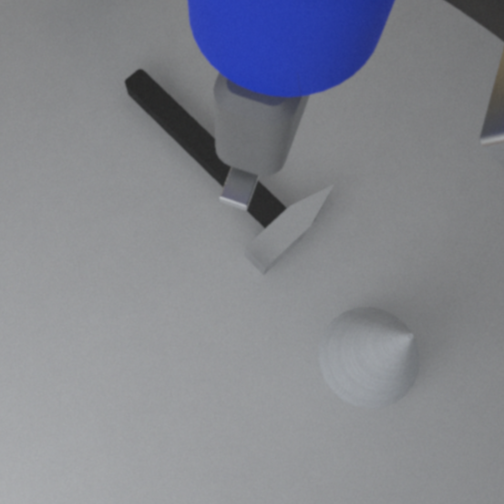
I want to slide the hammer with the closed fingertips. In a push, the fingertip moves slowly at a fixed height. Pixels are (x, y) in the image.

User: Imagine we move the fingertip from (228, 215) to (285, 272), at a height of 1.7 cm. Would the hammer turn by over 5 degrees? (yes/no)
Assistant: yes
